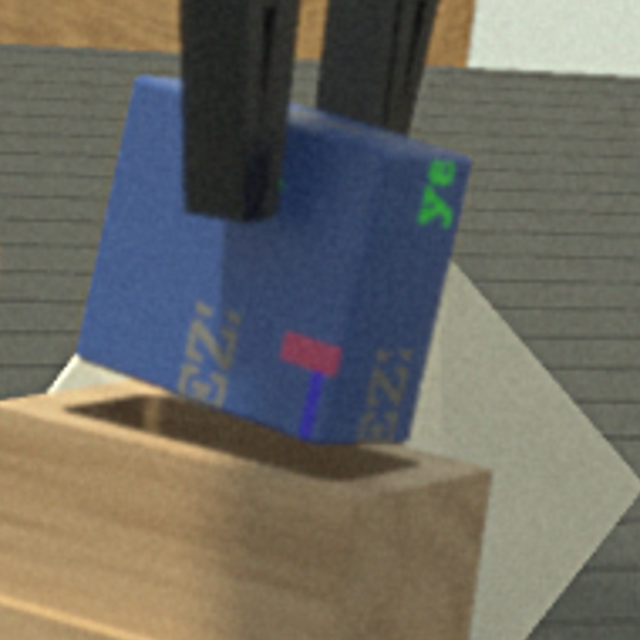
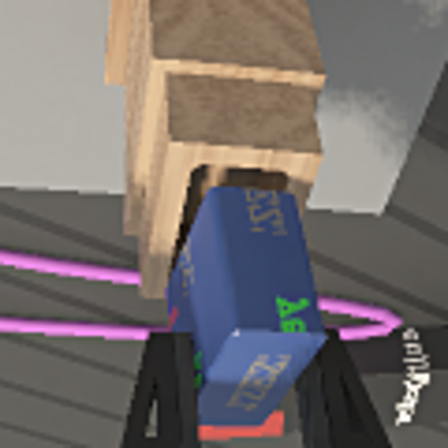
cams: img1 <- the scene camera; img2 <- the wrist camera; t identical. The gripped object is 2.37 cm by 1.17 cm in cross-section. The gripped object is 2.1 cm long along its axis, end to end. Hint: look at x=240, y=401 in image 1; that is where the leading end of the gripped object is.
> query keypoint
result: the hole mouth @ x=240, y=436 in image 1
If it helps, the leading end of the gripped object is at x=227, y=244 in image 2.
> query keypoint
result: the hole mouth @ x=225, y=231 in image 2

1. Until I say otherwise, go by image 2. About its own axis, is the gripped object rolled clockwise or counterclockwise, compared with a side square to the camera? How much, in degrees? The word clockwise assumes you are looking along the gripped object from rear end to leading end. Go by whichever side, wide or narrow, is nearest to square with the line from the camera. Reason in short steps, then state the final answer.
Across its leading end, its midline runs from x=184, y=241 to x=268, y=247
Square to the camera, that would run from x=183, y=251 to x=270, y=237
So it's rolled about 22° clockwise
So: clockwise, 22°
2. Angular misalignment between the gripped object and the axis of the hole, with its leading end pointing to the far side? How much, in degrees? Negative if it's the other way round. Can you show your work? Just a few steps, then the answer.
Leading end at x=227, y=244
20 mm back along its center line: x=247, y=376
If it were straight, that would be at x=238, y=371
The difference has a component of 6.5 px to the far side
At about 4.39 px/mm, that's 6.5 / 4.39 = 1.5 mm
Its rear end leans asin(1.5 / 20) = 4° that way, so its leading end points to the near side
So: -4
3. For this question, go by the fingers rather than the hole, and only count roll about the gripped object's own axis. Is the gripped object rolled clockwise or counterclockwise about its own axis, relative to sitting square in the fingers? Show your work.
Across its leading end, its midline runs from x=184, y=241 to x=268, y=247
Square in the fingers, that would run from x=183, y=246 to x=270, y=242
So it's rolled about 11° clockwise
So: clockwise
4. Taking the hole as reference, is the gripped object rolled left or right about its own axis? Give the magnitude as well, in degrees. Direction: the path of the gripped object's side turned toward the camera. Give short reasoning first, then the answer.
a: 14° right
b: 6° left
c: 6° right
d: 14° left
Across its leading end, its midline runs from x=184, y=241 to x=268, y=247
Matched to the hole, that would run from x=184, y=243 to x=269, y=244
So it's rolled about 6° right
So: c
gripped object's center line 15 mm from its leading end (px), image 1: x=284, y=200
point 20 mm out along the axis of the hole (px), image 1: x=275, y=166
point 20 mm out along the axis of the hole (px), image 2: x=235, y=355
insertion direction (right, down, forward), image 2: [0.03, -0.80, 0.60]
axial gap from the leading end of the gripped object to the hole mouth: 2.5 mm
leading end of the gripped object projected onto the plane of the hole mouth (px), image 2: x=225, y=229
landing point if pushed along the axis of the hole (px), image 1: x=235, y=435
